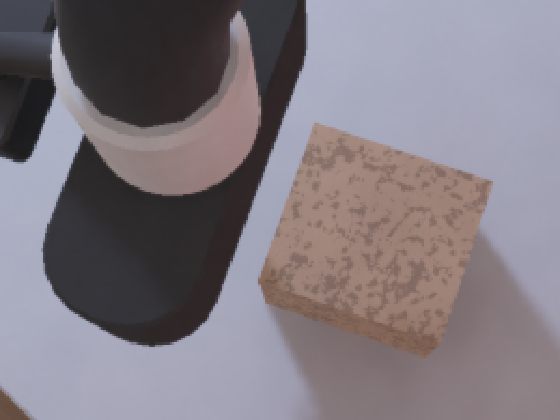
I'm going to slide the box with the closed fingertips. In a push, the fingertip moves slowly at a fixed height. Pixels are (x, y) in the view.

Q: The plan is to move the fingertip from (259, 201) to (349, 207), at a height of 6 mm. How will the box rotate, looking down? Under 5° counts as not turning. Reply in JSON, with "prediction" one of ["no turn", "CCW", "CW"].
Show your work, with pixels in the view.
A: In the view, it goes mostly right.
The center of mass is at (372, 246). Projected to the push's height, it's at (369, 257).
The push's line passes above the center of mass.
Pushing right, above the center of mass, turns it clockwise.
Answer: {"prediction": "CW"}
